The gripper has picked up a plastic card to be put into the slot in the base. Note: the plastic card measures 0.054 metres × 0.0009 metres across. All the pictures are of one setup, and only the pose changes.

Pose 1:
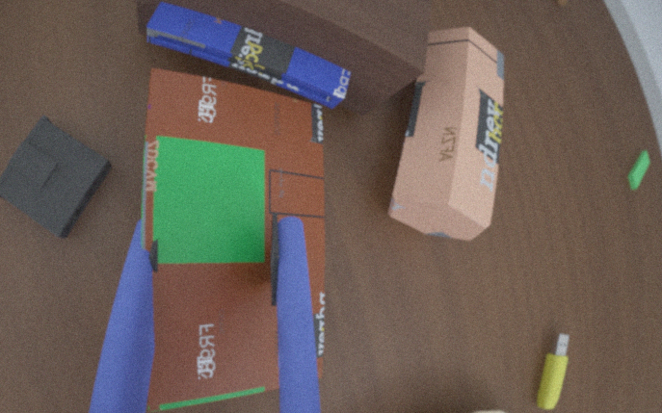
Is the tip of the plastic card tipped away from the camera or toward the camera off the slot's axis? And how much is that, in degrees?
2° toward

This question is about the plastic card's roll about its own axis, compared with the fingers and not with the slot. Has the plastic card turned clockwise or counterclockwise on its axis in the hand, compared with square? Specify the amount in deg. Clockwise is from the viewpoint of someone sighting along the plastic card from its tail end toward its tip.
30° clockwise

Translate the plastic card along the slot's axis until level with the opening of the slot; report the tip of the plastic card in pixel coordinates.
(253, 64)

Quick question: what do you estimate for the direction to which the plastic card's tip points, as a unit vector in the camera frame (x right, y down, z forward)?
[0.00, -1.00, -0.03]

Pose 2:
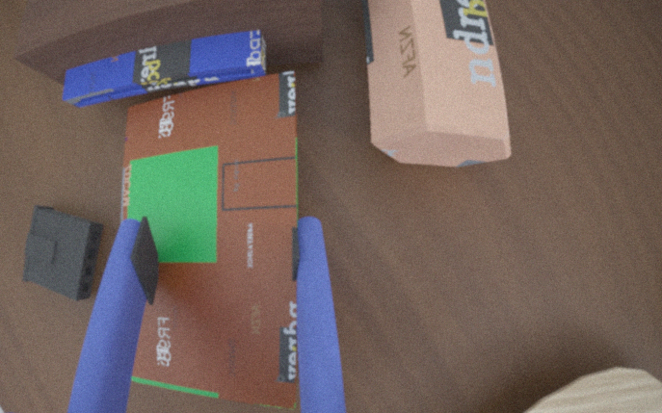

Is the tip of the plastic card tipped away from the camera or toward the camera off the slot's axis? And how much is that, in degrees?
2° away

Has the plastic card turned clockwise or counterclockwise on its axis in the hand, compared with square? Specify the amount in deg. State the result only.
21° counterclockwise

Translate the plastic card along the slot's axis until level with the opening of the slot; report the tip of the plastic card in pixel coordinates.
(202, 86)

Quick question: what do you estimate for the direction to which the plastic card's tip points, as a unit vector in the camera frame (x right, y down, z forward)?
[0.00, -1.00, -0.02]

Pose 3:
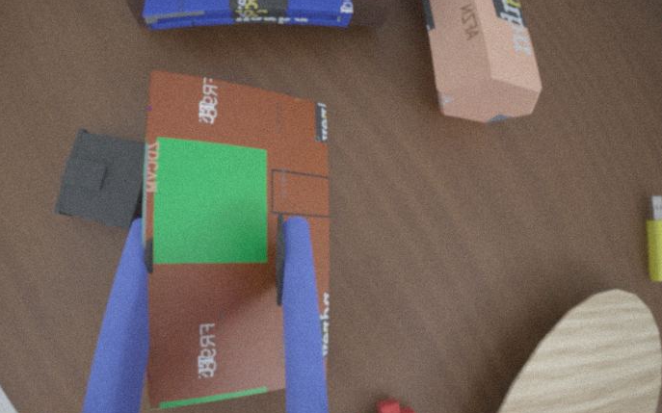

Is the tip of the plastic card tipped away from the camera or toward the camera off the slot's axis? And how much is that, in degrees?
0°

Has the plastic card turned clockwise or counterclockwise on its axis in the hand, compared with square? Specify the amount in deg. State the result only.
27° clockwise

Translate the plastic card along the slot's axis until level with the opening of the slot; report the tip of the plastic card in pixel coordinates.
(247, 20)

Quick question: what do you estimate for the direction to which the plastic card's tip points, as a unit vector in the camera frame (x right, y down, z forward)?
[0.00, -1.00, -0.03]

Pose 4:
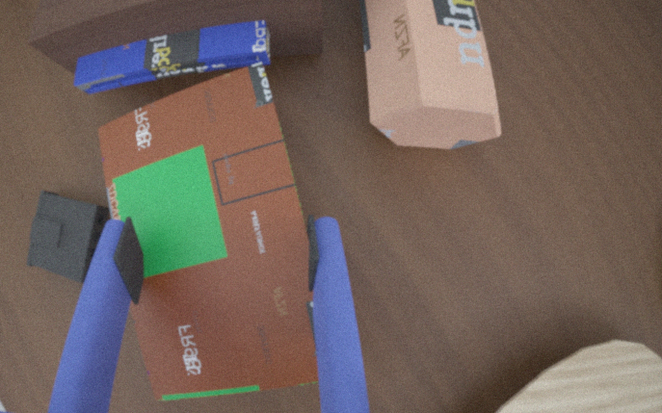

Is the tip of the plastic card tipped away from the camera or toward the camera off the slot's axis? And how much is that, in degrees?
4° away

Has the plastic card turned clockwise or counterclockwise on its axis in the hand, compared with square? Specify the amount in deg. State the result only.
14° counterclockwise

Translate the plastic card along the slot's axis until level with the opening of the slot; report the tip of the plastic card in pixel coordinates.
(174, 69)

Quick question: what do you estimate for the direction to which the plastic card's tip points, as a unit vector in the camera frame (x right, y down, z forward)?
[-0.23, -0.97, -0.01]

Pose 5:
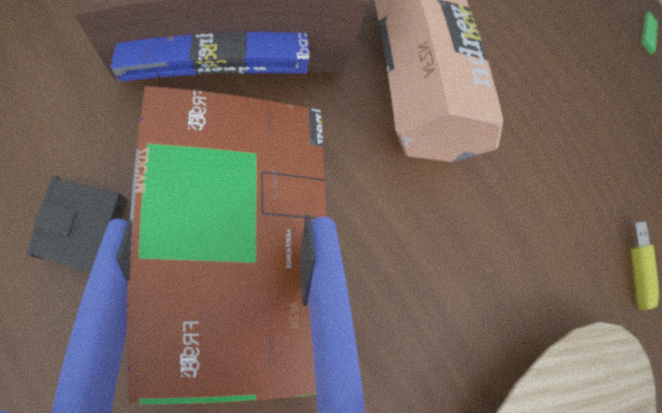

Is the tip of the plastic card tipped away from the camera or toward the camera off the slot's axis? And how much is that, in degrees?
0°

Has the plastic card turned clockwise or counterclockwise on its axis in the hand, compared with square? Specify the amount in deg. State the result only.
17° clockwise

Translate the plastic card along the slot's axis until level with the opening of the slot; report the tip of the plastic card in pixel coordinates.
(237, 66)

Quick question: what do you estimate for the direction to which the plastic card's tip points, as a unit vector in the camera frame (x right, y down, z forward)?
[0.00, -0.99, 0.10]

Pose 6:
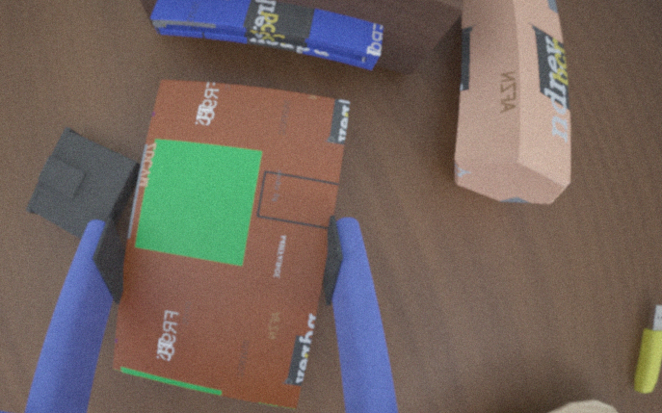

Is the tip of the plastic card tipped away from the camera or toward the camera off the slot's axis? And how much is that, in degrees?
2° toward

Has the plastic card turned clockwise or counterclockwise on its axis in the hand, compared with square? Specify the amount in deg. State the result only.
4° counterclockwise

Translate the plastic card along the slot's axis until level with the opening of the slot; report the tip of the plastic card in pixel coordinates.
(260, 54)

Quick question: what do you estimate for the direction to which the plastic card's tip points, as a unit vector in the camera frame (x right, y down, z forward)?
[0.17, -0.98, -0.06]

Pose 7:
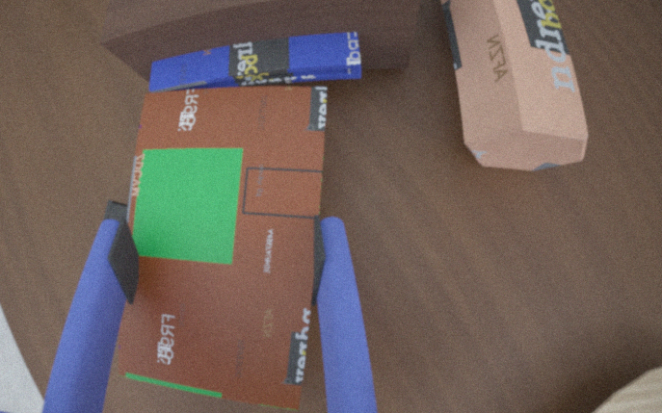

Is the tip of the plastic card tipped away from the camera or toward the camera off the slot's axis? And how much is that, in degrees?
2° toward

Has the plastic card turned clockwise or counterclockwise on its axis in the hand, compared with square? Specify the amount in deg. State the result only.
12° counterclockwise

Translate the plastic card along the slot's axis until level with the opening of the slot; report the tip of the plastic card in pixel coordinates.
(230, 80)

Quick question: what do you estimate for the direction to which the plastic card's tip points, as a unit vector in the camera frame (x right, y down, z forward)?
[0.09, -1.00, -0.03]

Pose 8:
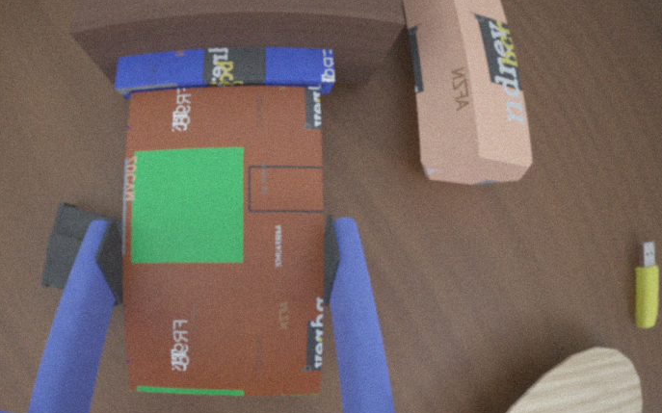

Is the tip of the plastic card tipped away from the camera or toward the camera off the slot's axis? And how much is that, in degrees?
0°

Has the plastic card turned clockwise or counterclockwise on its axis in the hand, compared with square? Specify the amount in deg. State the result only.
0°

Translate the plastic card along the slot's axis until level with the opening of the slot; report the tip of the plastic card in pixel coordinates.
(222, 86)

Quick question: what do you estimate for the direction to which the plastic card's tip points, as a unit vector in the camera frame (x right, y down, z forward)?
[0.00, -1.00, -0.03]
